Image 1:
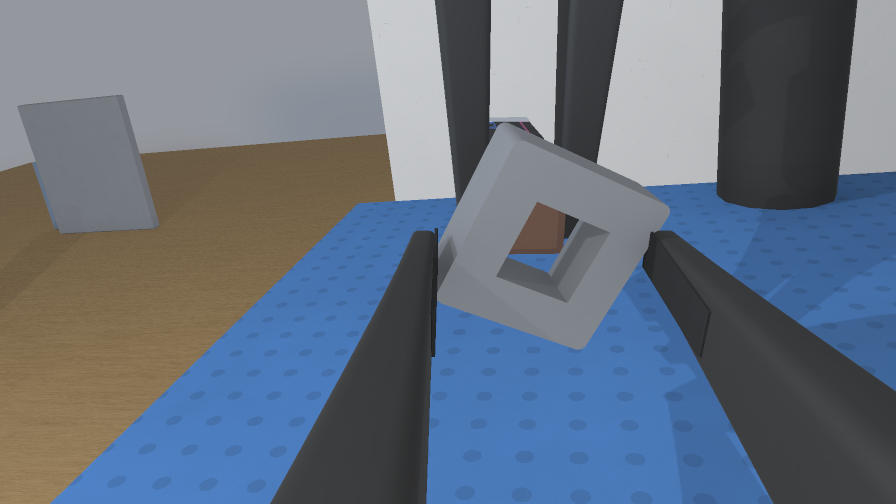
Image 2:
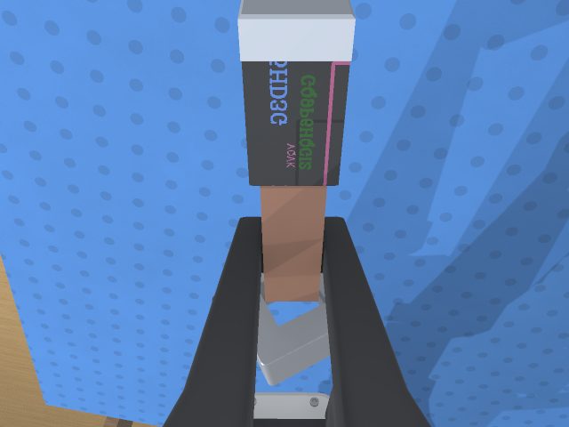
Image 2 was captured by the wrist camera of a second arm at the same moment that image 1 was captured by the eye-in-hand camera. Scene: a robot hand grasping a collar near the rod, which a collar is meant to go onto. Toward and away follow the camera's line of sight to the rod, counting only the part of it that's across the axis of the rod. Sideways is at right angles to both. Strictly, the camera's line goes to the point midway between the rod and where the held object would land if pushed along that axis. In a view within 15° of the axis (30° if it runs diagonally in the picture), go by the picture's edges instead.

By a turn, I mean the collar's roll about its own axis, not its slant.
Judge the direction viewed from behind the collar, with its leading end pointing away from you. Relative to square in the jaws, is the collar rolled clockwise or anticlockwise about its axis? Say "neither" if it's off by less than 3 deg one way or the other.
clockwise
